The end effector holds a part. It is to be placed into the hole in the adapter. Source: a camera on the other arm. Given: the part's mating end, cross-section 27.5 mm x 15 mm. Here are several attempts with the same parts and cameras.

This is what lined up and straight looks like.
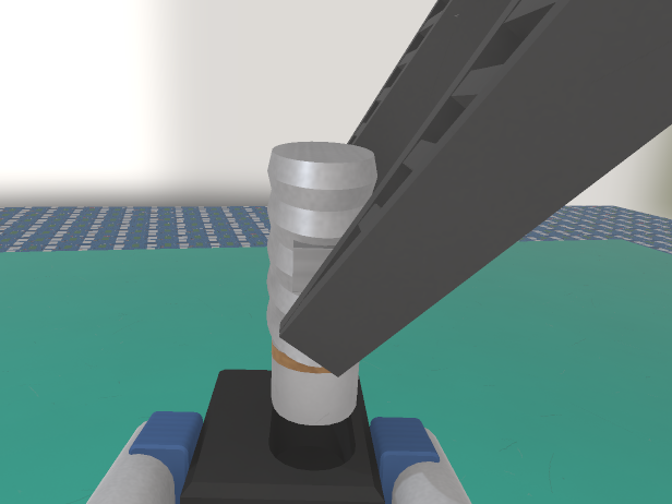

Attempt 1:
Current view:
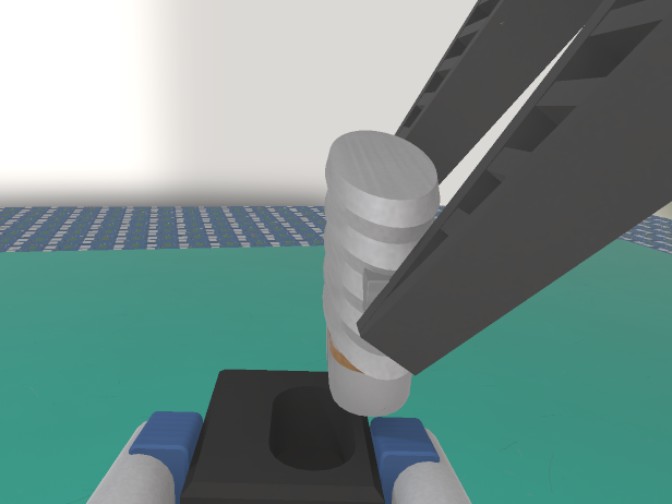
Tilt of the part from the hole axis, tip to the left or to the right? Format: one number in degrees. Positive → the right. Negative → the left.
+0.8
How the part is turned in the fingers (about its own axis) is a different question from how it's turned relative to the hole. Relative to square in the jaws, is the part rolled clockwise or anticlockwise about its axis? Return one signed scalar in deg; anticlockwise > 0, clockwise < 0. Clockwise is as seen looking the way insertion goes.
-0.2
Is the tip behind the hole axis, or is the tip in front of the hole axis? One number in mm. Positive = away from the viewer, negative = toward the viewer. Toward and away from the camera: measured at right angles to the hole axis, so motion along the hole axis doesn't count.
+7.9
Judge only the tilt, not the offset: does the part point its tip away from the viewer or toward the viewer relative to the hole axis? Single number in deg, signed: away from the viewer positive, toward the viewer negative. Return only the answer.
+9.7
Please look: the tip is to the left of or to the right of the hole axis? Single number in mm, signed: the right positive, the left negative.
+9.8
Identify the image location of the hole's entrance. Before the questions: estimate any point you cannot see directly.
(311, 422)
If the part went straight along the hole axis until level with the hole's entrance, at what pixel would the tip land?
(362, 405)
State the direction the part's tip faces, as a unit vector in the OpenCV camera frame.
[0.01, 0.87, 0.48]

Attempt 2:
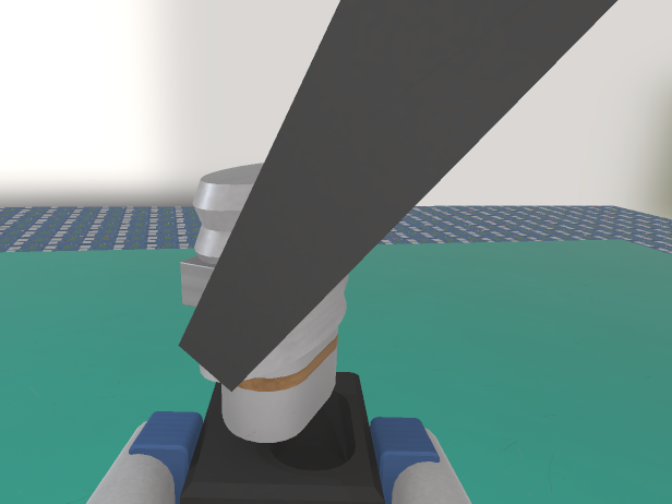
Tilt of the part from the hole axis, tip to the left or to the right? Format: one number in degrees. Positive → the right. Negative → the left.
0.0
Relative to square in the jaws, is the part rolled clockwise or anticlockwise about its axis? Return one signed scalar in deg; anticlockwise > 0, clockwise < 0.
-7.1
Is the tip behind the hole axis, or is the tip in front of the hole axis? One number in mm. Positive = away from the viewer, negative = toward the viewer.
-1.3
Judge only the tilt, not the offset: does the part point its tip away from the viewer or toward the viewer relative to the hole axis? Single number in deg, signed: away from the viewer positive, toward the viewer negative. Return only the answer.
0.0
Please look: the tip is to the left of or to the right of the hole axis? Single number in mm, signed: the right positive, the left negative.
-5.7
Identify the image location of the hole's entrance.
(311, 422)
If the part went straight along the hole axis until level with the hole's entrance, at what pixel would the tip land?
(281, 426)
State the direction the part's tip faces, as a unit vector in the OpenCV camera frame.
[-0.02, 0.94, 0.33]

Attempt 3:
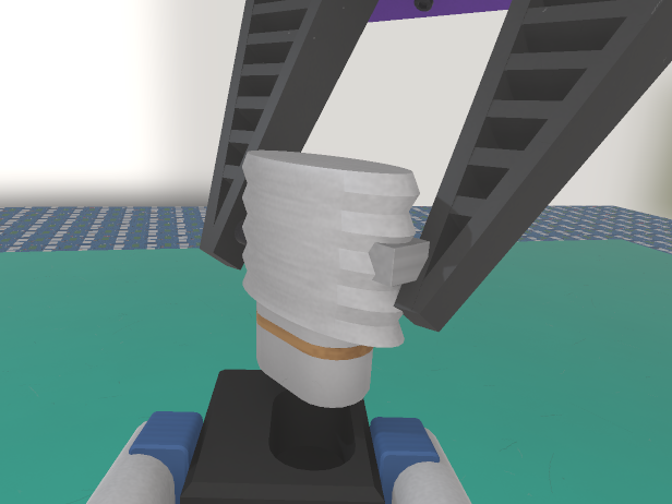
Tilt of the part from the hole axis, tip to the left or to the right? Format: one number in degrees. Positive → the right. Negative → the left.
-0.4
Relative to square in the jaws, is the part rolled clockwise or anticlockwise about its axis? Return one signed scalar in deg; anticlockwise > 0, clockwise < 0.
-11.4
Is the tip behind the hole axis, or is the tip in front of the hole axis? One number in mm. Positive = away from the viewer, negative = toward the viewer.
+8.3
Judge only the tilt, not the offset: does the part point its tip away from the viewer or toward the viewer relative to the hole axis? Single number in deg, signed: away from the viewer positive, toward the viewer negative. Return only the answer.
+0.1
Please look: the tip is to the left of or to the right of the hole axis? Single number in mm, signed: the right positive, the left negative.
-0.6
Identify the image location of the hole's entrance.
(311, 422)
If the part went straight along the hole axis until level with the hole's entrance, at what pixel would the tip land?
(309, 400)
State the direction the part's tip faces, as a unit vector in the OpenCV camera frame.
[-0.03, 0.94, 0.33]

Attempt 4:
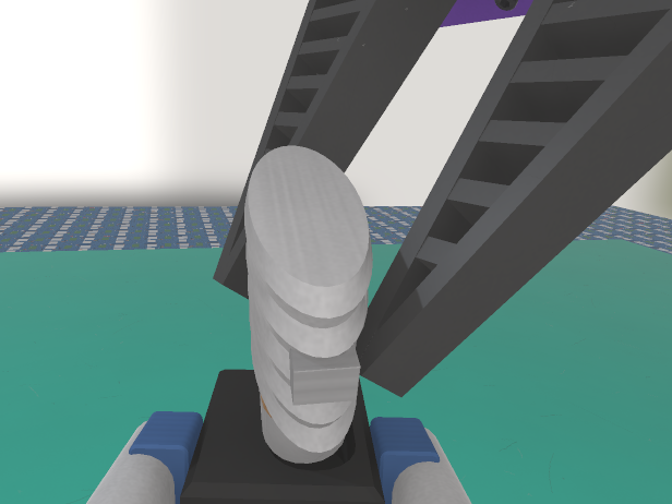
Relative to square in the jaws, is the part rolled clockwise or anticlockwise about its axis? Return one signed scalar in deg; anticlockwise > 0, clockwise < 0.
-26.9
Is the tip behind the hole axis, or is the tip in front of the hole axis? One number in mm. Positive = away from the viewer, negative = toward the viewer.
-0.2
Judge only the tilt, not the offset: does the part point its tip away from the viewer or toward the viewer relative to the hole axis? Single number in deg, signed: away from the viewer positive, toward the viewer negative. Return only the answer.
+17.7
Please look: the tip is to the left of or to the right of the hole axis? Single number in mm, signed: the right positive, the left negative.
-2.4
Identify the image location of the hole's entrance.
(311, 422)
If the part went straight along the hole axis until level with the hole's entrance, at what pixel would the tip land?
(299, 422)
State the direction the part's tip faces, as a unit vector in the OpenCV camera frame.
[-0.02, 0.80, 0.60]

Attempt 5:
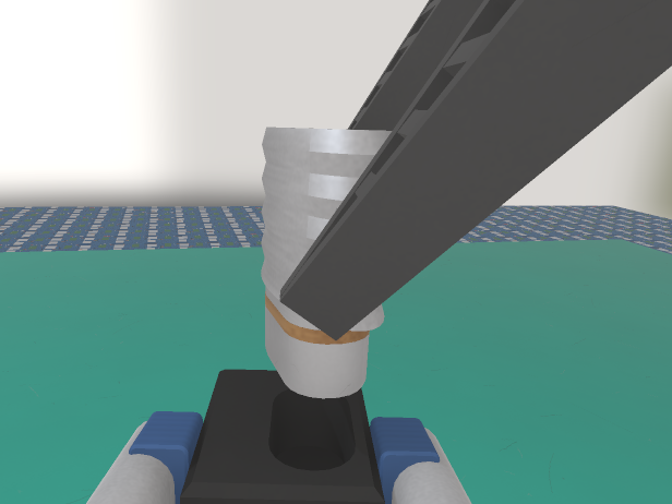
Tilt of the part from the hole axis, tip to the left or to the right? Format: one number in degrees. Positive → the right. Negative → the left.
-0.1
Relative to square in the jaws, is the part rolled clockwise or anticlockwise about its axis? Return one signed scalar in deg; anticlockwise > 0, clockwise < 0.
+17.4
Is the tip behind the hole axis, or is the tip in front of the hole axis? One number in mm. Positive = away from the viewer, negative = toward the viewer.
+2.3
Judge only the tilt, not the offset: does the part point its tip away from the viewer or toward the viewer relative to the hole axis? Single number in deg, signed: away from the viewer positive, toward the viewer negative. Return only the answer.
-2.2
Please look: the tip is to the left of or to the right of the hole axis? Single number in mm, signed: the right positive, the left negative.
-0.3
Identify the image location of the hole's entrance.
(311, 422)
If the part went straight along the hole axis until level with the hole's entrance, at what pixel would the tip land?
(310, 416)
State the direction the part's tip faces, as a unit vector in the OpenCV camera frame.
[-0.03, 0.96, 0.29]

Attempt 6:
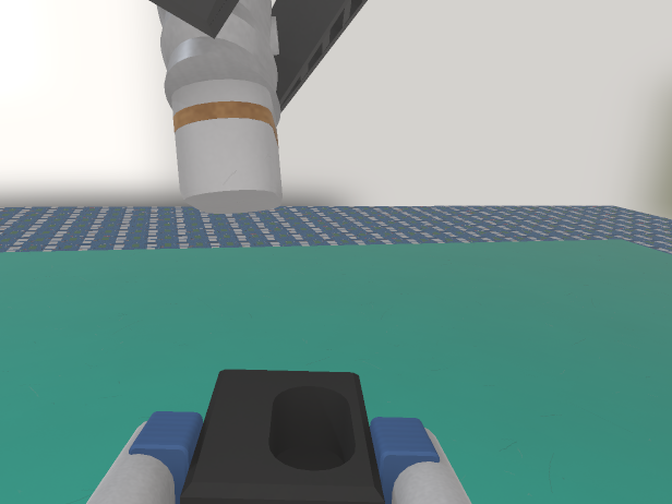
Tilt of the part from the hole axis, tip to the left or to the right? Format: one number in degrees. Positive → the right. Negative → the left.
+5.6
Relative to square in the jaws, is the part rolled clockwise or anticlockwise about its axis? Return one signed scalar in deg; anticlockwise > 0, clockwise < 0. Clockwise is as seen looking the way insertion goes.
0.0
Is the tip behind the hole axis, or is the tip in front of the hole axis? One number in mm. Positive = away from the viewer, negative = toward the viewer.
+0.9
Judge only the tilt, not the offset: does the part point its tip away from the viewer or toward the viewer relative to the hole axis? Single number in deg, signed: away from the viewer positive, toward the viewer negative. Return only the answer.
-18.0
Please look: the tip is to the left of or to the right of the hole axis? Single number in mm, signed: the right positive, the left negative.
-13.9
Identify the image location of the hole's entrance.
(311, 422)
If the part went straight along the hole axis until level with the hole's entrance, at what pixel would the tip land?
(239, 420)
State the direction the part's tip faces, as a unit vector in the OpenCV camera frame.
[0.08, 1.00, 0.03]

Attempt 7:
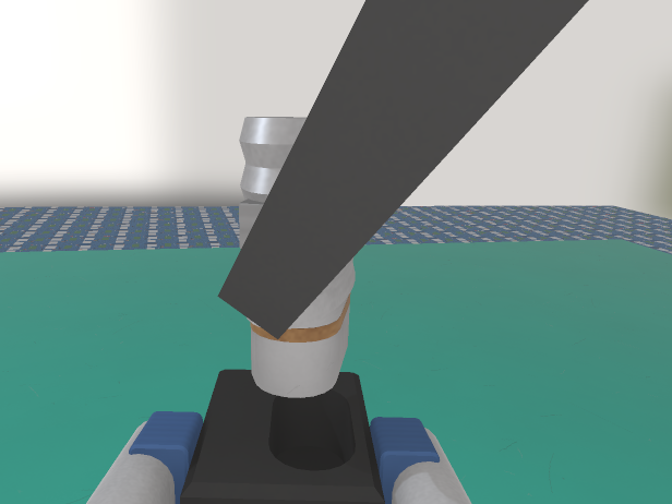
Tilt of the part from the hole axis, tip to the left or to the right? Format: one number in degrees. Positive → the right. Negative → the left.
+0.7
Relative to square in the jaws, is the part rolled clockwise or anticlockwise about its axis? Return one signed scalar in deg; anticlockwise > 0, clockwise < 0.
0.0
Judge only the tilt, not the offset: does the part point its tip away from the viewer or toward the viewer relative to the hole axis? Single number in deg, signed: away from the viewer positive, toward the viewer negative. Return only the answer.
-0.9
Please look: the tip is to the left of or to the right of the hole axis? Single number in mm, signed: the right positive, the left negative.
-2.1
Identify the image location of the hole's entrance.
(311, 422)
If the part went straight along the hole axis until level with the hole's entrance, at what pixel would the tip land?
(300, 422)
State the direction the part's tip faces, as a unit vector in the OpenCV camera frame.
[-0.01, 0.95, 0.32]
